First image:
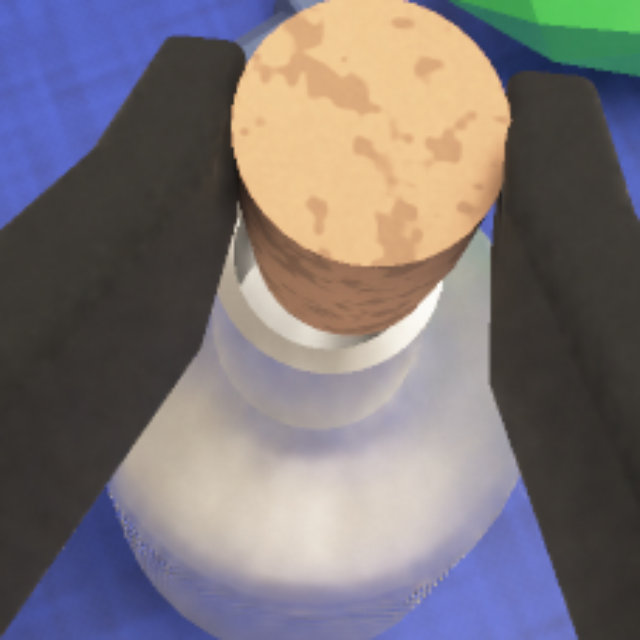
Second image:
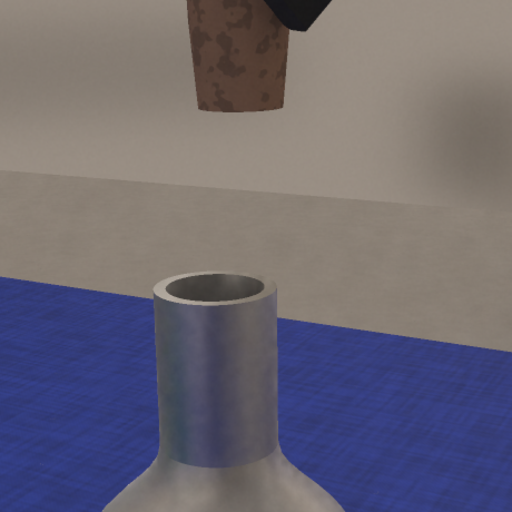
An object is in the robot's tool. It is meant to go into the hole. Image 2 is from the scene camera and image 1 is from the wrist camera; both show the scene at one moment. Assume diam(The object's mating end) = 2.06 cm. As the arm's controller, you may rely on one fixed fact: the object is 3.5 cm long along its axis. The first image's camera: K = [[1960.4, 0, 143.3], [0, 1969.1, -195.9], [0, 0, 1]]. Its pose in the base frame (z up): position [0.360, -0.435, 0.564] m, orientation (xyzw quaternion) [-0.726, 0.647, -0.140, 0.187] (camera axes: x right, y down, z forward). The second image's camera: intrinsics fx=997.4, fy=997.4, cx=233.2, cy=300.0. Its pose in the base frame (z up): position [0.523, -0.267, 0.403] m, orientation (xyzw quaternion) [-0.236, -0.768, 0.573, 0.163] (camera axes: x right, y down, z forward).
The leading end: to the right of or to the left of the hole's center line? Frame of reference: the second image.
right

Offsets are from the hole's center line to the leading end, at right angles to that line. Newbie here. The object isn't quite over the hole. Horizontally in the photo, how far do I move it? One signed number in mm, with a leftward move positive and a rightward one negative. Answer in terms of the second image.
+6.2 mm

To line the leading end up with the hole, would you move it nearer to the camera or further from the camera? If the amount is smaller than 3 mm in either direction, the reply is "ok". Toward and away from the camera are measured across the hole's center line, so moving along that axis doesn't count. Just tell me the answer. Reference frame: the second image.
nearer
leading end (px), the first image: (347, 240)
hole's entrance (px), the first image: (327, 253)
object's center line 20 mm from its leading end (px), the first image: (360, 180)
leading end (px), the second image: (240, 107)
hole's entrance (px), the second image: (215, 287)
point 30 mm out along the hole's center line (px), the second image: (211, 145)
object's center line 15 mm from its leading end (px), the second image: (239, 32)
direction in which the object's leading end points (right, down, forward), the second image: [0.02, 0.96, 0.29]
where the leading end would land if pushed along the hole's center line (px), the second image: (243, 280)
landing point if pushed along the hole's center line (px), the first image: (329, 325)
